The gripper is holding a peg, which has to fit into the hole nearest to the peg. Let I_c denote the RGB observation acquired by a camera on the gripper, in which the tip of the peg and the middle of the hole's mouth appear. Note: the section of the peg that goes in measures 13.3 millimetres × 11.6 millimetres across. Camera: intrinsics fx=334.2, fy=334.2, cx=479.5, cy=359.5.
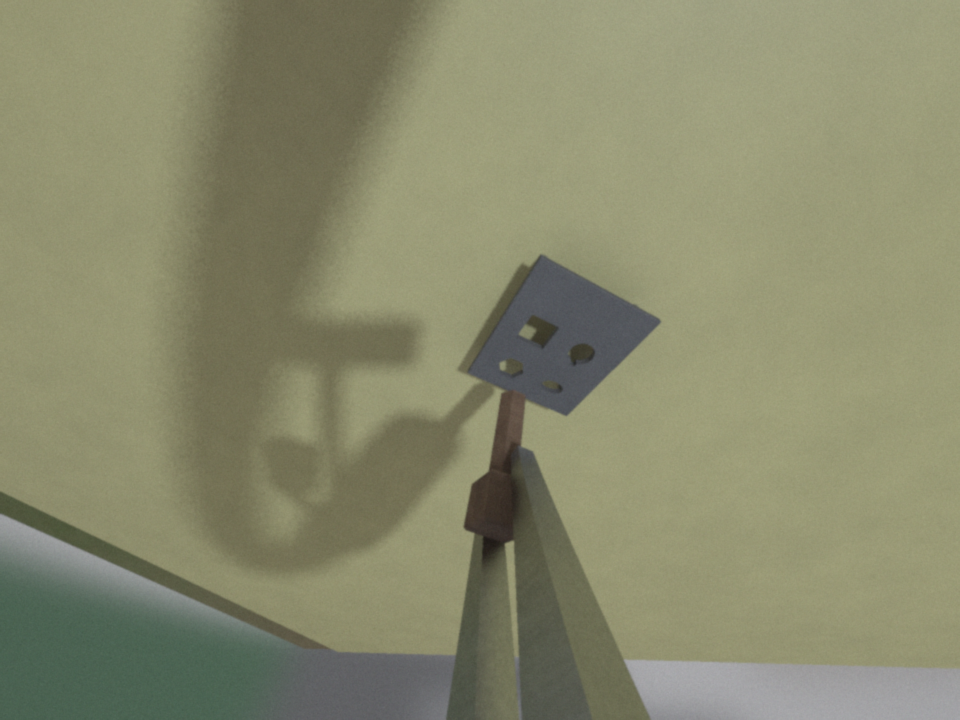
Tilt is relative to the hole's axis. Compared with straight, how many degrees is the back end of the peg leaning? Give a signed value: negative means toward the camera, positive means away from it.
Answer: +9°
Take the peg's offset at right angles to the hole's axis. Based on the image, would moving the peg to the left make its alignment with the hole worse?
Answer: No
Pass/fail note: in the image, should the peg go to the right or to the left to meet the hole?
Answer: To the left
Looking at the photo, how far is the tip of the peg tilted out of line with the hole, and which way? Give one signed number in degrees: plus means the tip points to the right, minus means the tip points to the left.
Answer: 5°
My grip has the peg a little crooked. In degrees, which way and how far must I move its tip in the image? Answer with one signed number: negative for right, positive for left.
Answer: 5°
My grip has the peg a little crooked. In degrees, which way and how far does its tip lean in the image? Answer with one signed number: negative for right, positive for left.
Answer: -5°
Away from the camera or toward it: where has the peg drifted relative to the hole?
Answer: Away from it
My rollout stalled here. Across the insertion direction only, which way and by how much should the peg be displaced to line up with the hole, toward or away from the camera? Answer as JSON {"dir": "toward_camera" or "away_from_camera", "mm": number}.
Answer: {"dir": "toward_camera", "mm": 7}
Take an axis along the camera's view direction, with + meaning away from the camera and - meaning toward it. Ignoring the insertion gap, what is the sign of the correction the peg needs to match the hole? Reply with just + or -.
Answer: -
